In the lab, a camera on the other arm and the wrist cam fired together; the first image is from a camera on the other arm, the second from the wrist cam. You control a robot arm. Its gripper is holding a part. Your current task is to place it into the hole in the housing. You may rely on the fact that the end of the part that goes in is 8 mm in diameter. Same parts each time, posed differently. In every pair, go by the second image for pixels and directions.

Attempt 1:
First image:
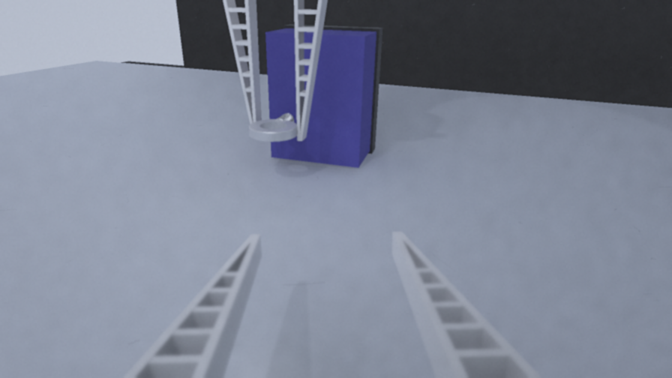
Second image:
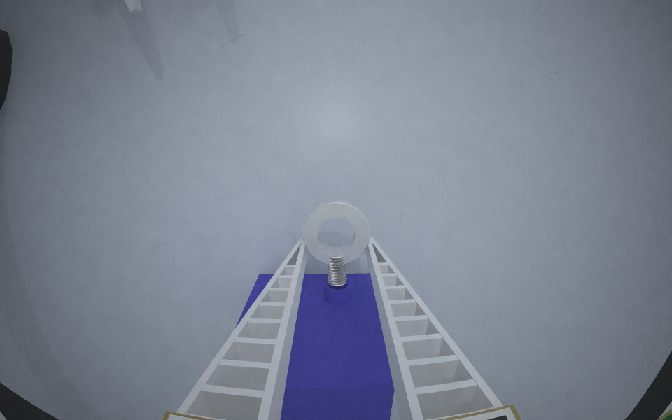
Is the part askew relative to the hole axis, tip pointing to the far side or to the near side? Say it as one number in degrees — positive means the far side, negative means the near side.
0
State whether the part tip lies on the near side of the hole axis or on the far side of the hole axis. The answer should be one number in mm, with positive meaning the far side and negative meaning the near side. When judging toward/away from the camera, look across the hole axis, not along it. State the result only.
-7
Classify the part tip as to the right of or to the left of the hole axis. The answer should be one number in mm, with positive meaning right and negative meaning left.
0
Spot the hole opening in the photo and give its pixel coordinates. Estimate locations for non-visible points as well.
(337, 283)
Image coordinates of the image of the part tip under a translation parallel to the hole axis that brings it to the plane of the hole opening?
(337, 291)

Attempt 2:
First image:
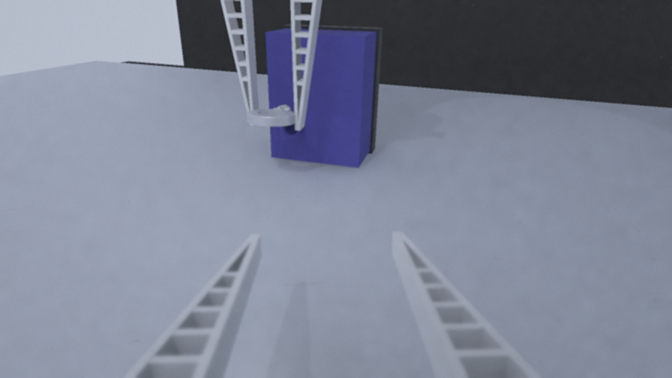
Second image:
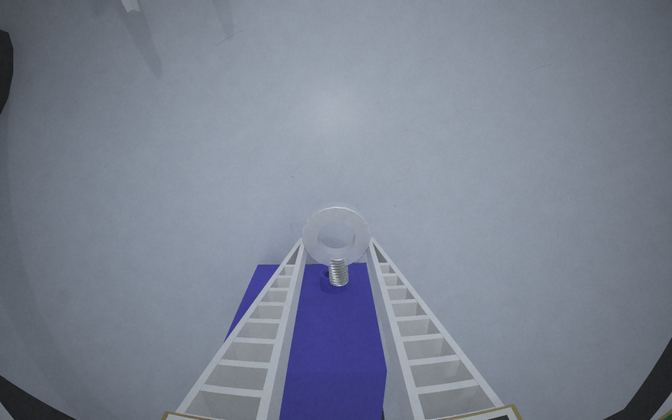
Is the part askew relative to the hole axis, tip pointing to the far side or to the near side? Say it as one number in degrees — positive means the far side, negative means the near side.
5
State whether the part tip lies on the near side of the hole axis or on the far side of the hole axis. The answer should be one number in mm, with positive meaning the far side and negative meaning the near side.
-11
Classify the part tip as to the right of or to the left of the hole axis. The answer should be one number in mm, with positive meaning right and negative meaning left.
2
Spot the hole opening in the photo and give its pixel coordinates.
(333, 272)
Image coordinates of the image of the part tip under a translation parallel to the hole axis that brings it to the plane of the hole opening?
(339, 285)

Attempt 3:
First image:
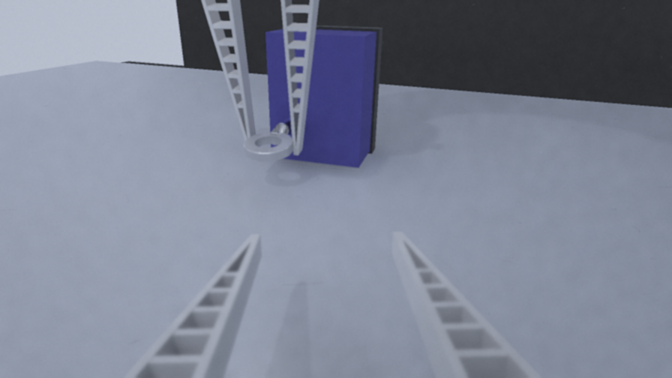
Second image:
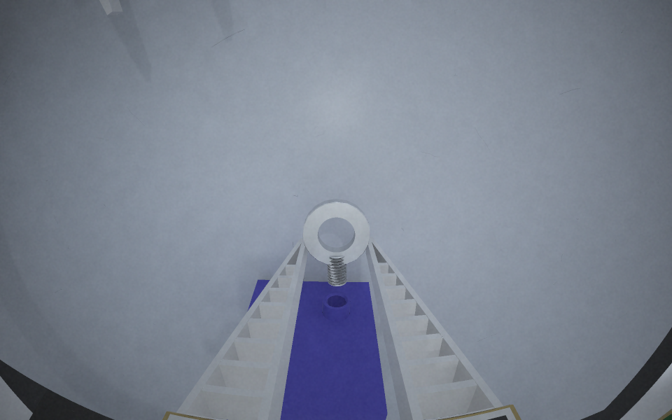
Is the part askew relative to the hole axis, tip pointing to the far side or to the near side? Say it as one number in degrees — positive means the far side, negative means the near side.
-8
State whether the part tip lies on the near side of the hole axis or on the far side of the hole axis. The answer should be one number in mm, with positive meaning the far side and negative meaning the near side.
-3
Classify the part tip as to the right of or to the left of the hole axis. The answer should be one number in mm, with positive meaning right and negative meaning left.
0
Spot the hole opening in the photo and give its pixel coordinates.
(336, 299)
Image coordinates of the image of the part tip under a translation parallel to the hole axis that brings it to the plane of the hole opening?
(336, 304)

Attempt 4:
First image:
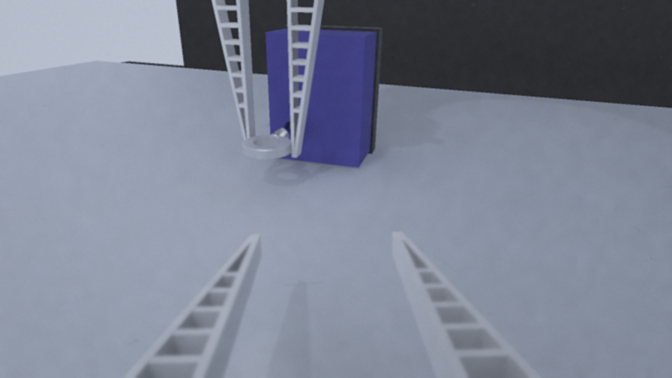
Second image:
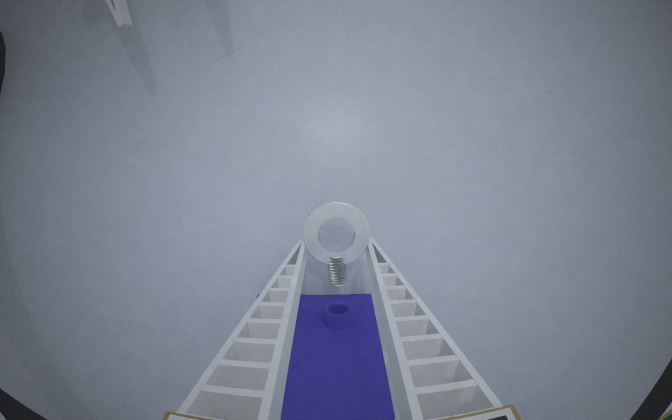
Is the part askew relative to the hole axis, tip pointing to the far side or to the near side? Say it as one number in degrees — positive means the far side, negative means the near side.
0
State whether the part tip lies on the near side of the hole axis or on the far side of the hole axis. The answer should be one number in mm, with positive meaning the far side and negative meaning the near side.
0
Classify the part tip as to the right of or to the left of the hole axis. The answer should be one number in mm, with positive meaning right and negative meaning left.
0
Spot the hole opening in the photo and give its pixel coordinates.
(337, 307)
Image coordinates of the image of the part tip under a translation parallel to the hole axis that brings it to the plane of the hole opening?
(337, 307)
